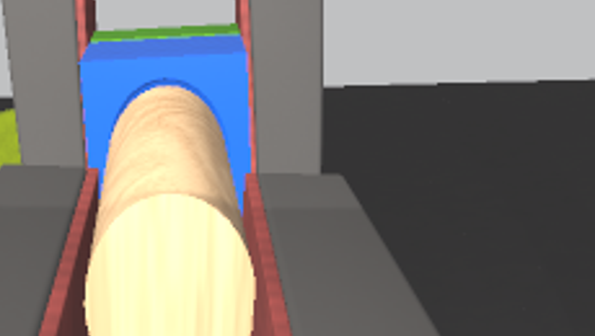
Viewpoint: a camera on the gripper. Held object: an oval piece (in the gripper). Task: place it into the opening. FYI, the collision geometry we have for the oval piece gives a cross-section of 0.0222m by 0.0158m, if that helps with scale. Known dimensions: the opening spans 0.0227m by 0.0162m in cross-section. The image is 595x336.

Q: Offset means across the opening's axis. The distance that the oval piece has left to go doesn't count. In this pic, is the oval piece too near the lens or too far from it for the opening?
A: Too near
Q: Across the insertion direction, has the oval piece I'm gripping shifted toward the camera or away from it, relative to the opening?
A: It has shifted toward the camera.
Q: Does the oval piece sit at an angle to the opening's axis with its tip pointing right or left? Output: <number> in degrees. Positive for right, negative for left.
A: -1
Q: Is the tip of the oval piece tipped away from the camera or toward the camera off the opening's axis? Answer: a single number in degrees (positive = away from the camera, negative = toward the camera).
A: 0
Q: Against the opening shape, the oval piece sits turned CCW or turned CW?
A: CW
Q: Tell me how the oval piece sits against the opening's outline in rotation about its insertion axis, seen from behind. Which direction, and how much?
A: Clockwise, 4 degrees
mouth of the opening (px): [169, 158]
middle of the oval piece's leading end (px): [167, 167]
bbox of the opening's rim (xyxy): [112, 82, 225, 230]
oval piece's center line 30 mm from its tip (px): [169, 268]
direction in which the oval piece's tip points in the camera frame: [0.01, -0.28, 0.96]
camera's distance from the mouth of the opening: 12.7 cm
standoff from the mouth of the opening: 1.01 cm
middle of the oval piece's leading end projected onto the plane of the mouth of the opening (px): [168, 143]
